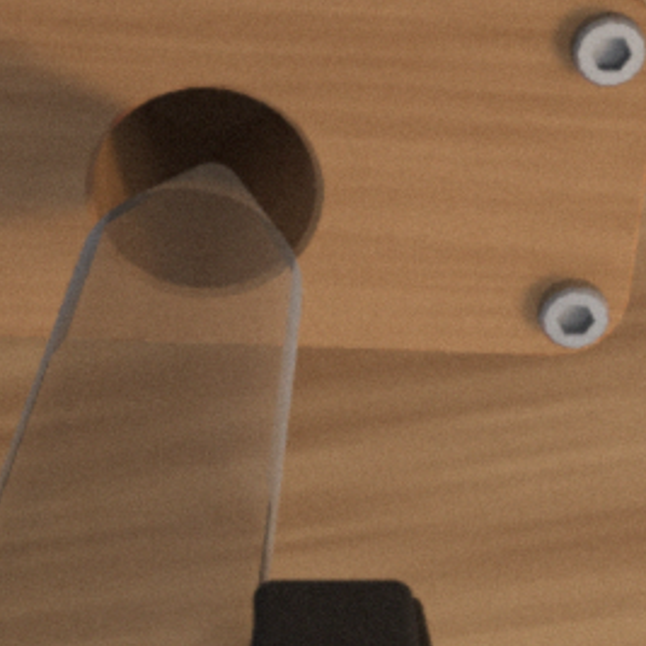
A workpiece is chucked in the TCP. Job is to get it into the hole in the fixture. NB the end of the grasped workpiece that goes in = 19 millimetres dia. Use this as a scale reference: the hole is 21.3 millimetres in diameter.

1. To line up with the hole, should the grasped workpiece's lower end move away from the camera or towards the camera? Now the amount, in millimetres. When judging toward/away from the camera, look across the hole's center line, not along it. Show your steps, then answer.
Tip at [213, 185], hole at [204, 193]
Gap along the axis ≈ 2.0 mm
Pushed straight in, it lands at [213, 175]
Its miss has a component of 18.1 px towards the camera
Scale that way ≈ 9.56 px/mm
Offset = 18.1 / 9.56 = 1.9 mm
Answer: away, 1.9 mm
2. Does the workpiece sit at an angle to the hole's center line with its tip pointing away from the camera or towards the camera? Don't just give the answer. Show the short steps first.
Tip at [213, 185]
50 mm back along its center line: [121, 570]
If it were straight, that would be at [200, 534]
The difference has a component of 42.2 px away from the camera
At about 12.79 px/mm, that's 42.2 / 12.79 = 3.3 mm
Its back end leans asin(3.3 / 50) = 4° that way, so its tip points towards the camera
Answer: towards
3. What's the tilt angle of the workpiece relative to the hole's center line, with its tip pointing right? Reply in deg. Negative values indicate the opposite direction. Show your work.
Tip at [213, 185]
50 mm back along its center line: [121, 570]
If it were straight, that would be at [200, 534]
The difference has a component of 77.4 px left
At about 15.63 px/mm, that's 77.4 / 15.63 = 5.0 mm
Its back end leans asin(5.0 / 50) = 6° that way, so its tip points right
Answer: +6
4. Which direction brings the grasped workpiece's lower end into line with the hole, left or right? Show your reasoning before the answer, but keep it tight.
Tip at [213, 185], hole at [204, 193]
Gap along the axis ≈ 2.0 mm
Pushed straight in, it lands at [213, 175]
Its miss has a component of 8.4 px right
Scale that way ≈ 10.61 px/mm
Offset = 8.4 / 10.61 = 0.8 mm
Answer: left
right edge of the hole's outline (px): [316, 198]
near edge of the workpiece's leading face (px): [214, 163]
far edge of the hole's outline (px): [200, 291]
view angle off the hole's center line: 27 degrees
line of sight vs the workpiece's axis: 31 degrees
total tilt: 7 degrees
